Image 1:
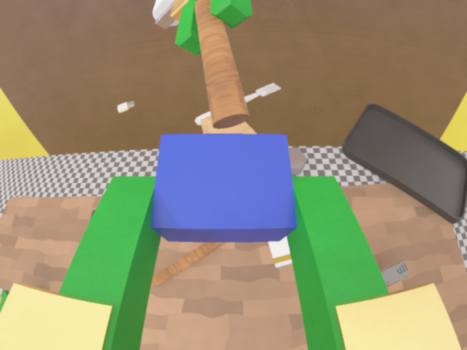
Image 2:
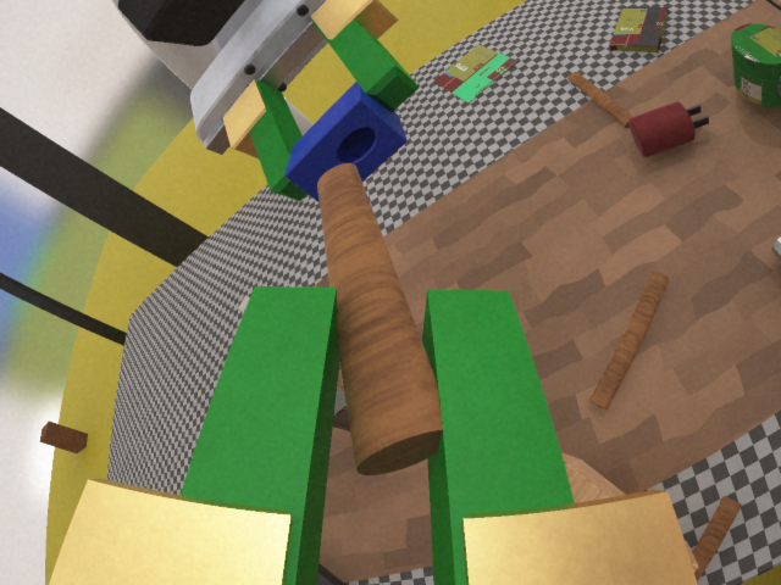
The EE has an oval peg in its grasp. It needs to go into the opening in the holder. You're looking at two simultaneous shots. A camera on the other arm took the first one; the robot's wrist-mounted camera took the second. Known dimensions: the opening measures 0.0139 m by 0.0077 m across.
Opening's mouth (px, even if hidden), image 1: (205, 150)
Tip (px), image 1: (230, 121)
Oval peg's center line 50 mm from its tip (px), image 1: (212, 34)
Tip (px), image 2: (336, 177)
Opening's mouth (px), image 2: (356, 146)
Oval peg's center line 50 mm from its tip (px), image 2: (361, 275)
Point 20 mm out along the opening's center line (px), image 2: (357, 175)
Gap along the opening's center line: 10.3 mm
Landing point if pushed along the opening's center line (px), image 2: (337, 162)
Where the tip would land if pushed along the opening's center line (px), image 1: (231, 149)
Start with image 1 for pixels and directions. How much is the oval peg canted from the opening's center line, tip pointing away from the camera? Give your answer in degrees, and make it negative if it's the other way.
-0.8
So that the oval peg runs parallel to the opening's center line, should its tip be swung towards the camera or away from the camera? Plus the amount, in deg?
Away, 0.8 degrees
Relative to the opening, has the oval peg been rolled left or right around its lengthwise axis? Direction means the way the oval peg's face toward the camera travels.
Left
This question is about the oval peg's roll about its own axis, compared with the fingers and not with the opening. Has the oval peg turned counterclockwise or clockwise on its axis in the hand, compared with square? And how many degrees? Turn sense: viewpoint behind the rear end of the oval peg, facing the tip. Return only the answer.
Counterclockwise, 27.7 degrees
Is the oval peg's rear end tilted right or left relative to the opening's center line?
Left
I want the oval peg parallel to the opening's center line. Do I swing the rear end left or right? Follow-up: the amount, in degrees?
Right, 8.3 degrees
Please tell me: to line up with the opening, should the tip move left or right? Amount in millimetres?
Left, 7.5 mm
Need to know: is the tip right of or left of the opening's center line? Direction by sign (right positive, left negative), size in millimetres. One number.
7.5
